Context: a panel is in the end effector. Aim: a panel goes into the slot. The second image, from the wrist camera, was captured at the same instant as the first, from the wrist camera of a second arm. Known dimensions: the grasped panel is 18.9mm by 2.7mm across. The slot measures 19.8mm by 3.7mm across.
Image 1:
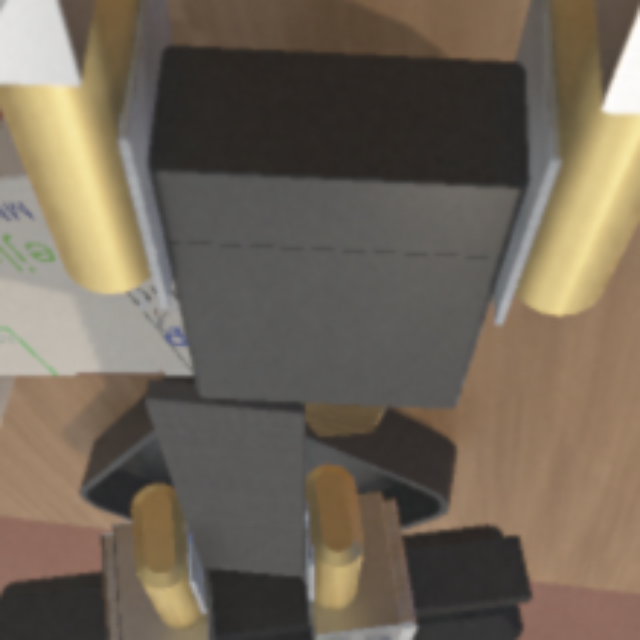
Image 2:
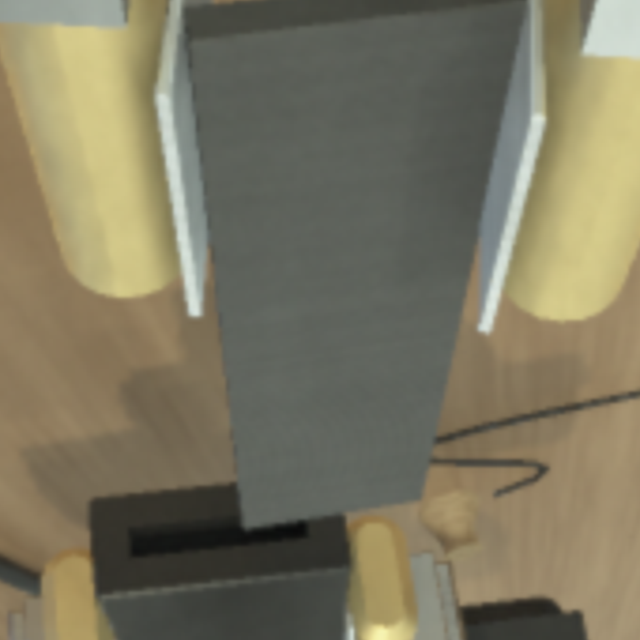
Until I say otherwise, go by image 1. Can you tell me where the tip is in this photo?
(225, 395)

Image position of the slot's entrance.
(329, 355)

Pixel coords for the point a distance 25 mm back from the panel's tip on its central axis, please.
(238, 477)

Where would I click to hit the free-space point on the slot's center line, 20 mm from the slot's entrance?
(326, 433)

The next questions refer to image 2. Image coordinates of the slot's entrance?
(219, 532)

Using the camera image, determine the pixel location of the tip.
(330, 503)

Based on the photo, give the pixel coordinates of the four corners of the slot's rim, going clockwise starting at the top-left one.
(128, 527), (305, 508), (309, 538), (130, 558)

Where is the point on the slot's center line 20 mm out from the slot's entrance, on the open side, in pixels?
(205, 451)

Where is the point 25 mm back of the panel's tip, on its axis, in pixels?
(337, 383)

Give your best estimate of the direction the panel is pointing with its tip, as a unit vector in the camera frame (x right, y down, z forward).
[-0.03, 0.35, 0.94]

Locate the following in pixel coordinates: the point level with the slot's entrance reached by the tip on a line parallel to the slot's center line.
(329, 533)

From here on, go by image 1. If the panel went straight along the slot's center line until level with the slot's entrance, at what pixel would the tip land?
(219, 362)

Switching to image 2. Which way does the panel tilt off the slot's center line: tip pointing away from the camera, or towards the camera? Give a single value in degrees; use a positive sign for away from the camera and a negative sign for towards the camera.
0

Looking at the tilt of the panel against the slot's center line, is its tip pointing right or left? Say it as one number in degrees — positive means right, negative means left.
0

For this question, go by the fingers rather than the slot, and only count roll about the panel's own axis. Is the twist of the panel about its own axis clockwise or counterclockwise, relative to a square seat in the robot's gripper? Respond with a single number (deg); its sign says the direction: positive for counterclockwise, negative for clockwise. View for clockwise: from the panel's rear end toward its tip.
13
